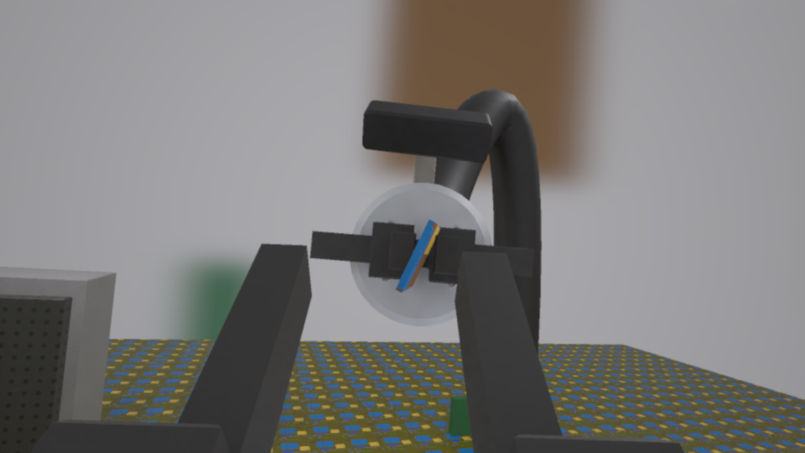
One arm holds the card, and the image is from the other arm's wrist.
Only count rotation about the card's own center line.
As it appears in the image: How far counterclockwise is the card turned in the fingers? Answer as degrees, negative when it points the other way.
-21
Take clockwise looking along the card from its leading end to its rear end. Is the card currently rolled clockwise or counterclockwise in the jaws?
clockwise
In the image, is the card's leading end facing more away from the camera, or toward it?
toward
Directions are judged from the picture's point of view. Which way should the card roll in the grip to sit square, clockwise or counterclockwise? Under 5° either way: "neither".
counterclockwise
